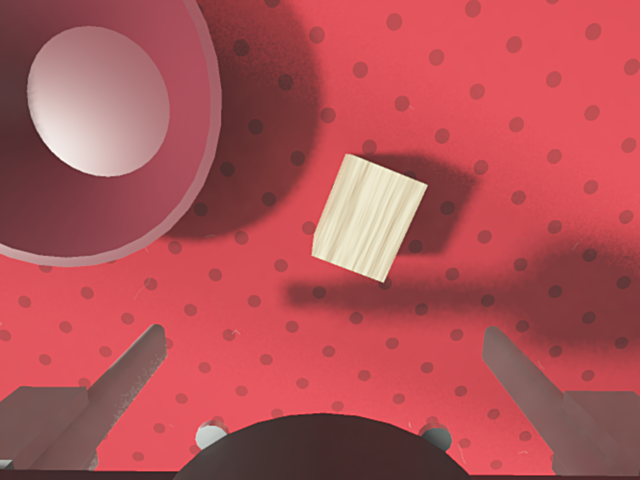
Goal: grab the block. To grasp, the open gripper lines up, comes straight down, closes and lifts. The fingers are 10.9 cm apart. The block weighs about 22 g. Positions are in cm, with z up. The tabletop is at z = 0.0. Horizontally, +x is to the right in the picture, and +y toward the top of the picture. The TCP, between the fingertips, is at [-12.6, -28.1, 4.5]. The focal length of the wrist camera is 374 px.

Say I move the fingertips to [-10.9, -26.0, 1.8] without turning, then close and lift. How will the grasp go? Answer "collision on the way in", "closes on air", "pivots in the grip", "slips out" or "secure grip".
slips out
